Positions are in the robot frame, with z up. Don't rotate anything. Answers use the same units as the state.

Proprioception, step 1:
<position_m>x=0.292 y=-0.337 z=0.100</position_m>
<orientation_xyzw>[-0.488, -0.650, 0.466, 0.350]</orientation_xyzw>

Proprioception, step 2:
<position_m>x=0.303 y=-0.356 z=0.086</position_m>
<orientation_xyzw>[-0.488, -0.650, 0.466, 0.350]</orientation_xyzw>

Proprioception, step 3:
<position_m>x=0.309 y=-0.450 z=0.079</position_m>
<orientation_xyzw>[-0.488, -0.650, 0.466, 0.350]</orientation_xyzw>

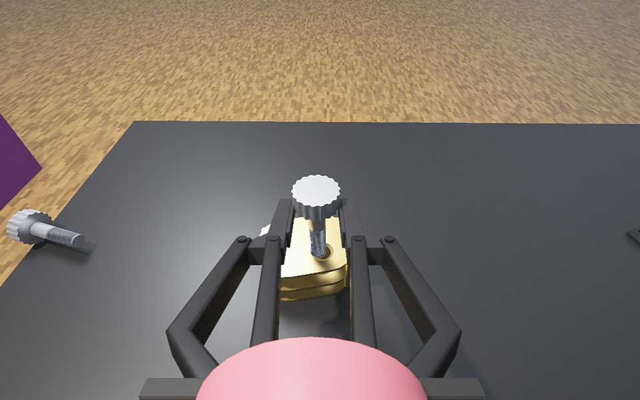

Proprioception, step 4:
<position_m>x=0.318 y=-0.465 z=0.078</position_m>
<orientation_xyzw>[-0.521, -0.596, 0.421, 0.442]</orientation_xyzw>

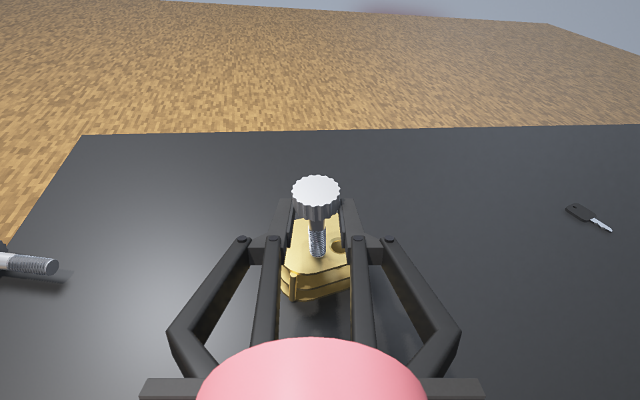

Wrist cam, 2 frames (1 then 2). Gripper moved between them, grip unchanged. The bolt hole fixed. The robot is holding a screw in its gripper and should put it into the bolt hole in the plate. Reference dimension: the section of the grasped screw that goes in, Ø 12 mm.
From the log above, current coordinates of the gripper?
x=0.318 y=-0.465 z=0.078
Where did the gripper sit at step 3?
x=0.309 y=-0.450 z=0.079
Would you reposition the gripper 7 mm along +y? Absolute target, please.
x=0.318 y=-0.458 z=0.078
